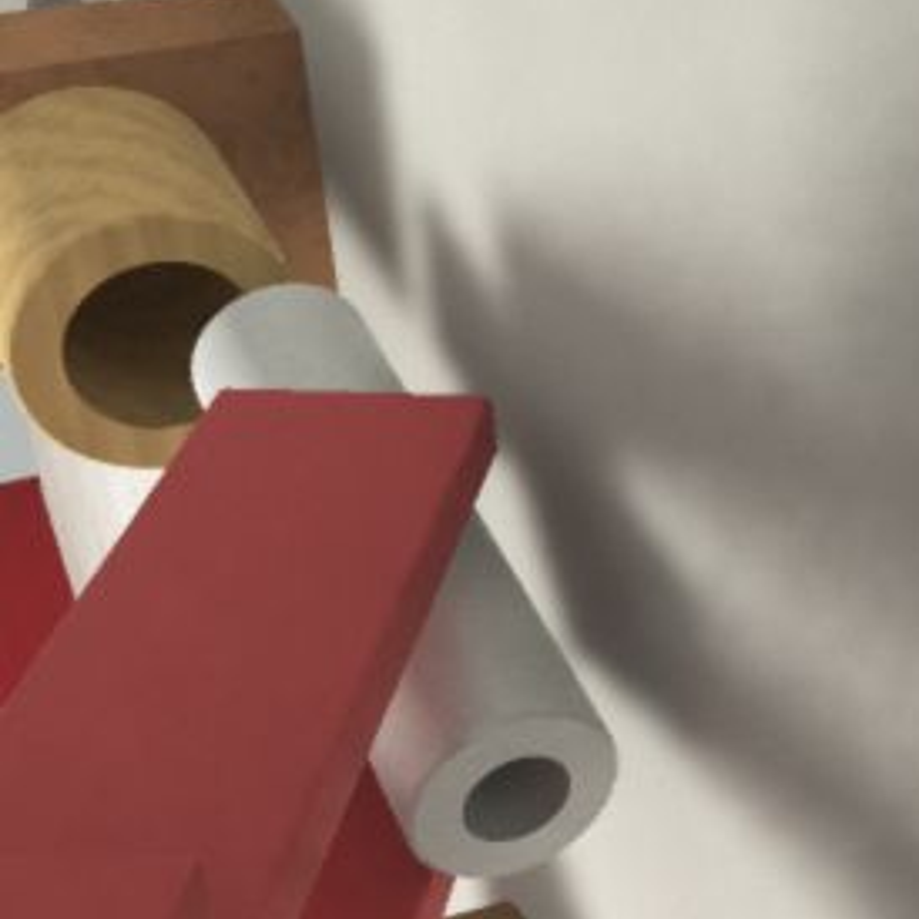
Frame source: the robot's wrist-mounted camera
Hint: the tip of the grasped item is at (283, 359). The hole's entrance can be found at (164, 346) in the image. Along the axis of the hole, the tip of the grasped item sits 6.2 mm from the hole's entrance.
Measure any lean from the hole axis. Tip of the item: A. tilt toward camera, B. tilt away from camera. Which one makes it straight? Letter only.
B

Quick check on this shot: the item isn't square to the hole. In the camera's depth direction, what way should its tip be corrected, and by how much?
Away from the camera, 4°

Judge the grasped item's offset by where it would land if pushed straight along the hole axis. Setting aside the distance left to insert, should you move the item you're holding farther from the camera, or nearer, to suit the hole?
Nearer

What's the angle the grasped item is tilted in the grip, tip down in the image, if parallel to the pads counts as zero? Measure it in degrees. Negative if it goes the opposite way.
-6
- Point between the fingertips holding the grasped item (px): (378, 540)
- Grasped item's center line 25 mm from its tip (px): (367, 517)
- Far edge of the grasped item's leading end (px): (316, 422)
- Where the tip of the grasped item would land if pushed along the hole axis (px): (265, 328)
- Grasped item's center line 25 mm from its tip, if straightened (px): (364, 499)
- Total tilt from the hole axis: 4°
